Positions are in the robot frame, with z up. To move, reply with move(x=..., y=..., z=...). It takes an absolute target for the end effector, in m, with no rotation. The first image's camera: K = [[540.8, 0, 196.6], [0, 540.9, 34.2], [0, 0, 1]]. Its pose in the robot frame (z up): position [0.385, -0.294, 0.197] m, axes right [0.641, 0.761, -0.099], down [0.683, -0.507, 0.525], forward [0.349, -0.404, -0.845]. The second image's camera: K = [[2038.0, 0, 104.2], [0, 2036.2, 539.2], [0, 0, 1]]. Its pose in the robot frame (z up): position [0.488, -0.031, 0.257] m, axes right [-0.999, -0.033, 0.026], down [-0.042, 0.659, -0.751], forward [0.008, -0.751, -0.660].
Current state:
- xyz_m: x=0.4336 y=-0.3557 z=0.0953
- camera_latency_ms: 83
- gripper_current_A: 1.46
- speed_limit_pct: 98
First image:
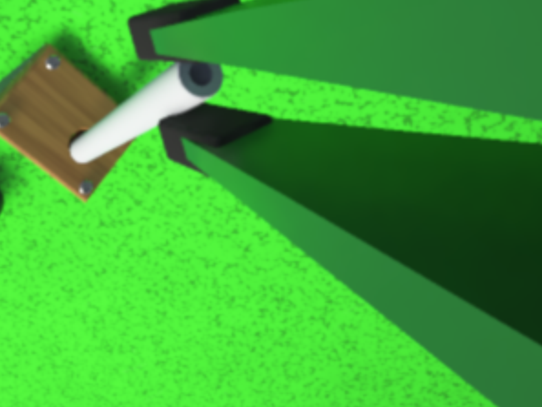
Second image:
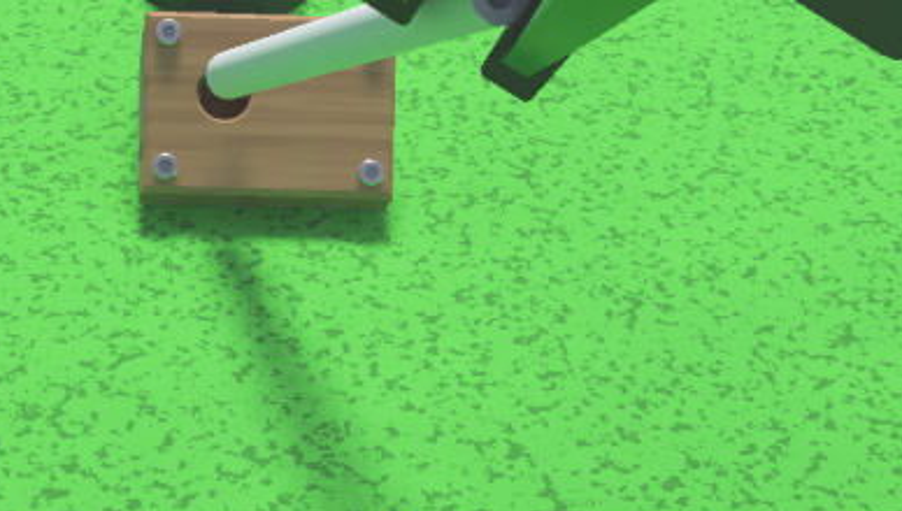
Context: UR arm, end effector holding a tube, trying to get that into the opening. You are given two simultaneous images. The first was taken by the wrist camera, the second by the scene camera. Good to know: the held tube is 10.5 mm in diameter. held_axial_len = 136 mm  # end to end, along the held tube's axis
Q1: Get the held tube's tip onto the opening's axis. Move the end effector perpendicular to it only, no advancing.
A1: move(x=0.4338, y=-0.3539, z=0.0934)
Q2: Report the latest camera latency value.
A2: 83 ms
